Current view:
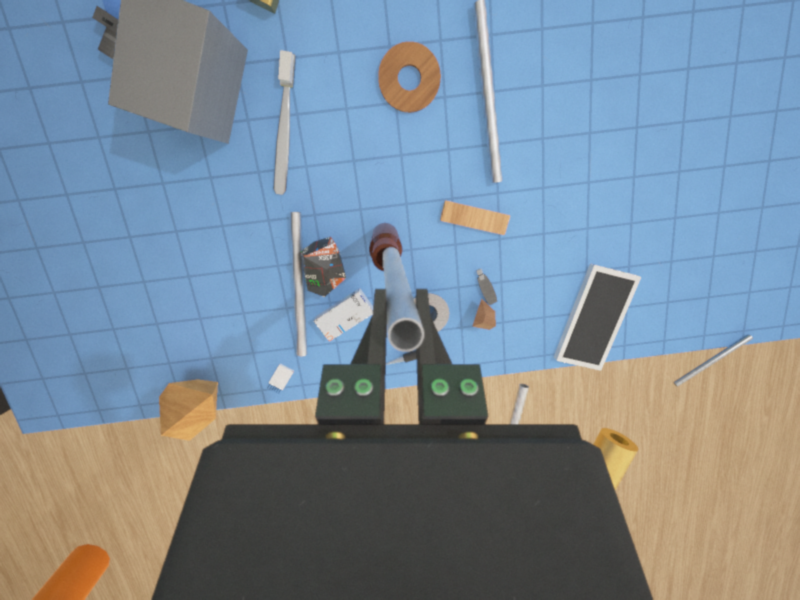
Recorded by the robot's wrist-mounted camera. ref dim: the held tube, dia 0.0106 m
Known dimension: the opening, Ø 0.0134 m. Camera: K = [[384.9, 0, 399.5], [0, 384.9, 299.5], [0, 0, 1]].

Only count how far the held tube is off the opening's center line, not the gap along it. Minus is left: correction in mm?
-3.2 mm
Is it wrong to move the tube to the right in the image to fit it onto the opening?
Yes
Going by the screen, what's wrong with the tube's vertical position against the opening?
It's high
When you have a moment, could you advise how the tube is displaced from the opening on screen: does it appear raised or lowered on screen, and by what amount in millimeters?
Raised, 2.3 mm
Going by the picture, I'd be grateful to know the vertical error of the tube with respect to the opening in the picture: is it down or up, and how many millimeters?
Up, 2.3 mm
